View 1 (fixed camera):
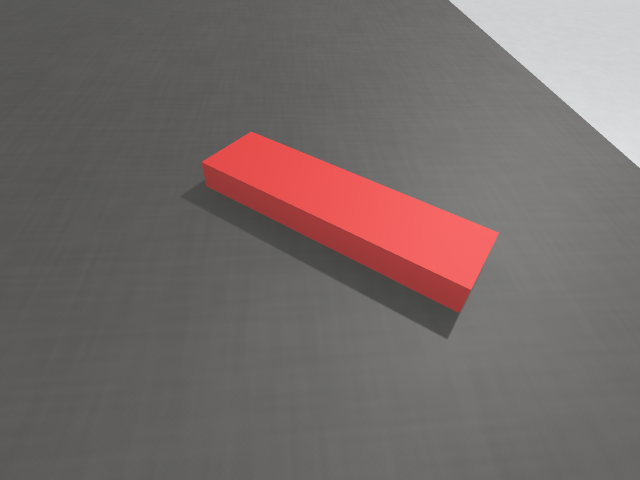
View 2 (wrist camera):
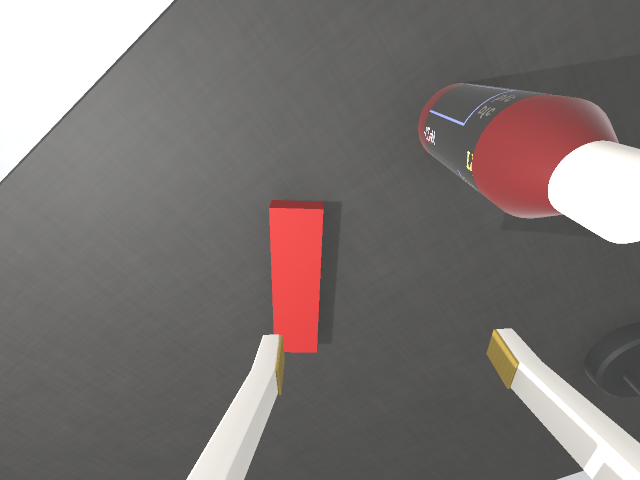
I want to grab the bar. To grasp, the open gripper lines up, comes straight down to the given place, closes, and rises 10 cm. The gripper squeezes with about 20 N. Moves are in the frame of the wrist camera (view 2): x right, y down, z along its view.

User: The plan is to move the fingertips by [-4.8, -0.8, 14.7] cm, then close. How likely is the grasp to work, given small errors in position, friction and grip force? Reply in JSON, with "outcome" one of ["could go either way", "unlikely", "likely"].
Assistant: {"outcome": "likely"}

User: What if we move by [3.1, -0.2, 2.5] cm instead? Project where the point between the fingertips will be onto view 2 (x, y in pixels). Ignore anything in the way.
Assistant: [438, 324]

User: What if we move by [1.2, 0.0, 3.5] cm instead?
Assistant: [396, 323]
